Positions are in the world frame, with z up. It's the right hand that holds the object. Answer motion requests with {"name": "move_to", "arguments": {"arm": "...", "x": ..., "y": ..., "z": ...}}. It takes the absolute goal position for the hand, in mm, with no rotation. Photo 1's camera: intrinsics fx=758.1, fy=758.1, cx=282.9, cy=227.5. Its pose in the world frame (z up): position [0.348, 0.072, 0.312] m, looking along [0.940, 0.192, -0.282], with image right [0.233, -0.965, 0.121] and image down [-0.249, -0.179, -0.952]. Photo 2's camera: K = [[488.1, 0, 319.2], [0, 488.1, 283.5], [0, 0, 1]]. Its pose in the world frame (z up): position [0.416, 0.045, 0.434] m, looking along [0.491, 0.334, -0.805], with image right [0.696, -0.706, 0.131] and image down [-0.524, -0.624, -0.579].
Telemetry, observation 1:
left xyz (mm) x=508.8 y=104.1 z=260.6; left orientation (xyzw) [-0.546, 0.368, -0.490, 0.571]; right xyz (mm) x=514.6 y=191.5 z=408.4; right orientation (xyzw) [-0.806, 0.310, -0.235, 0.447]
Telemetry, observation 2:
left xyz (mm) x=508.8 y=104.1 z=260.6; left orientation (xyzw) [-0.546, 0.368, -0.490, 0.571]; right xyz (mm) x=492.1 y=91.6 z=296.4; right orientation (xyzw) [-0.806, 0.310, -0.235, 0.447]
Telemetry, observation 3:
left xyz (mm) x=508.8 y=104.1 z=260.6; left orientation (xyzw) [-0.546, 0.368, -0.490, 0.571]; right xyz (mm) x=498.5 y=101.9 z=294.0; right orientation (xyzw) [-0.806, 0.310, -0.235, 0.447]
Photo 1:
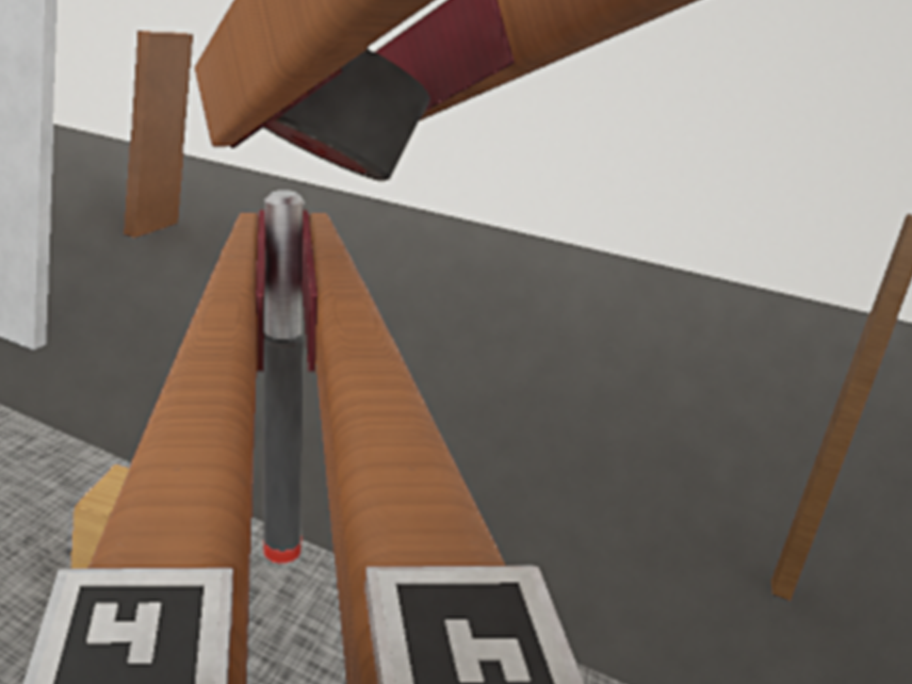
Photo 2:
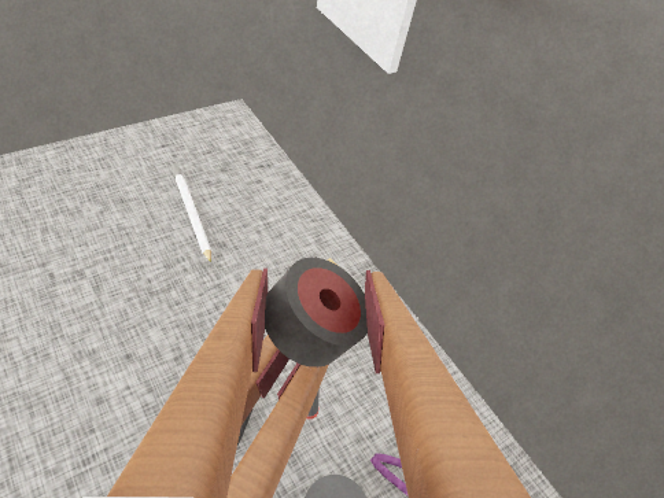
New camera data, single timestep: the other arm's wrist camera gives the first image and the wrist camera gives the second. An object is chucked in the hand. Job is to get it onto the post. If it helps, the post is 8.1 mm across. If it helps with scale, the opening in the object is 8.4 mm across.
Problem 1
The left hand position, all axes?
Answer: x=508.8 y=104.1 z=260.6
